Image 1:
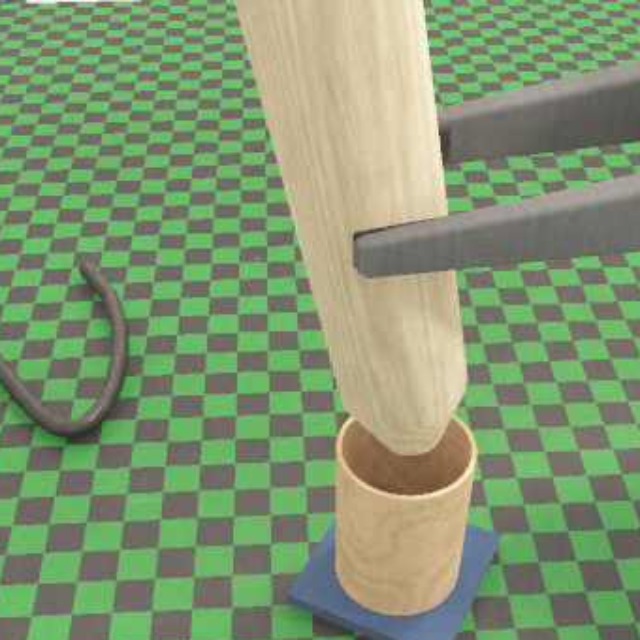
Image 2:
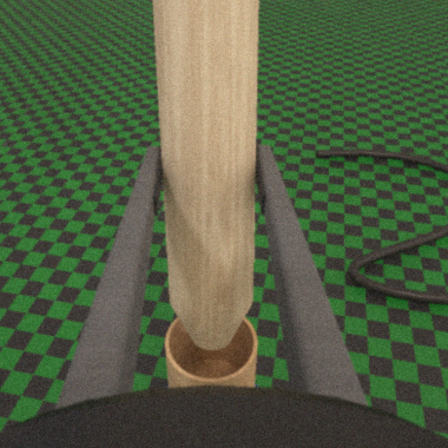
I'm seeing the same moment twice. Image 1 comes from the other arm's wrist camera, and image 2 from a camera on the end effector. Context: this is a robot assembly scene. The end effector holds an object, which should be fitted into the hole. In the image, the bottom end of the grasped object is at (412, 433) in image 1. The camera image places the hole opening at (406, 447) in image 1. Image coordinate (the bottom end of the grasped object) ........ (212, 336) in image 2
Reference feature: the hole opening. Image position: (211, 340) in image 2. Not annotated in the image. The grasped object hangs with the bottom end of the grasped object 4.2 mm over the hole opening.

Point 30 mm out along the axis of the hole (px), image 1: (414, 353)
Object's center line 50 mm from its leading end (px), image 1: (382, 274)
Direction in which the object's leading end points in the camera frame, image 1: [0.19, 0.64, 0.74]
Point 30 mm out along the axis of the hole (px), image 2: (210, 284)
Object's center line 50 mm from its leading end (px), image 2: (209, 216)
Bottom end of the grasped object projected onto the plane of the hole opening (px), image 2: (212, 343)
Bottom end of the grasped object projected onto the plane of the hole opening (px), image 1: (411, 444)
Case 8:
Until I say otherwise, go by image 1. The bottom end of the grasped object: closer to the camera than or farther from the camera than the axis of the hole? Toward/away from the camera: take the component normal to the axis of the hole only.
Farther
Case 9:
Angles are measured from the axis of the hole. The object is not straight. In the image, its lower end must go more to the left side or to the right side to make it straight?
left
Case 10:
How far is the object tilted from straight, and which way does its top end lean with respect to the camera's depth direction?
5 degrees, top end toward the camera
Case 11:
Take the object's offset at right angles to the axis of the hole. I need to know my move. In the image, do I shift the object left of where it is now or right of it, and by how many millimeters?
Left of it, 1.2 mm
